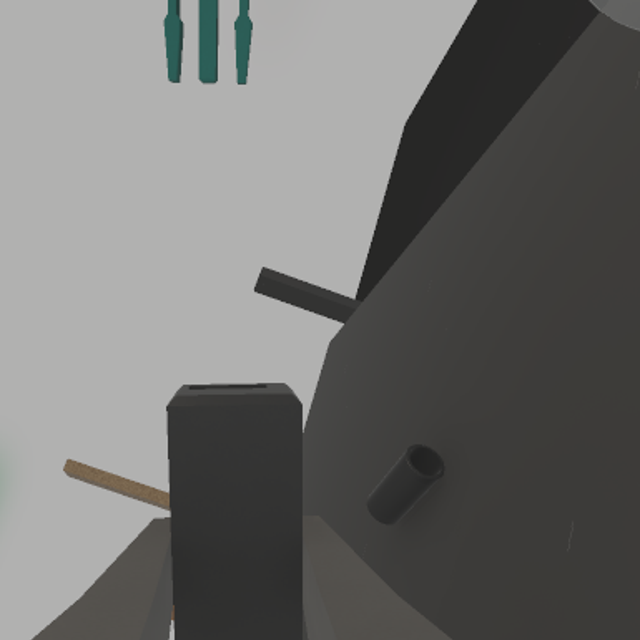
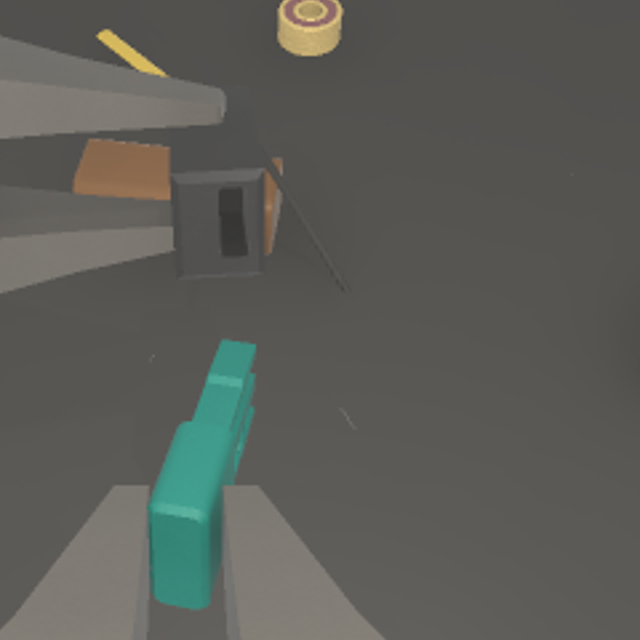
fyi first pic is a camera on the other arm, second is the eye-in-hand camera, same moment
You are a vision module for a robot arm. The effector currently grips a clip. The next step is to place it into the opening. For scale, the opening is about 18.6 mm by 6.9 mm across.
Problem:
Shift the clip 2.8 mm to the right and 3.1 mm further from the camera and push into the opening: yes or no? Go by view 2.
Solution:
No. Tilt the clip's rear end 15 degrees to the right, pivoting on its tip. Turn it 2 degrees anticlockwise, as seen from its rear end. Then make that move, and push it straight in.
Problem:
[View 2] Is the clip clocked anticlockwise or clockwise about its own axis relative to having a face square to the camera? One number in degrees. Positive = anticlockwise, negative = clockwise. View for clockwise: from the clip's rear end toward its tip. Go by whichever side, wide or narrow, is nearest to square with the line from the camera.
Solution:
+13
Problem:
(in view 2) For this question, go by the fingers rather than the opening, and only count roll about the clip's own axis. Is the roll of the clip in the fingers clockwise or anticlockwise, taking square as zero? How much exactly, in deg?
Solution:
0 degrees
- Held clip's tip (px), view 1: [208, 82]
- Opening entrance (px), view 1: [227, 386]
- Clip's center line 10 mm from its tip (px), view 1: [208, 28]
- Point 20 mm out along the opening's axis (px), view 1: [226, 301]
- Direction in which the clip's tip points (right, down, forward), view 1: [-0.03, 0.92, 0.40]
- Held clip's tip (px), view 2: [238, 377]
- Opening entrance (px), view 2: [233, 223]
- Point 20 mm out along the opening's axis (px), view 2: [239, 264]
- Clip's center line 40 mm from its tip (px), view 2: [183, 542]
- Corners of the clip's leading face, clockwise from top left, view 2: [221, 339], [256, 344], [254, 414], [220, 408]
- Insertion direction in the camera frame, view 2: [0.01, -0.54, 0.84]
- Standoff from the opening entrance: 66.5 mm
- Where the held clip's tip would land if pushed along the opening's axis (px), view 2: [221, 212]
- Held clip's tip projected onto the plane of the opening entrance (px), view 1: [214, 388]
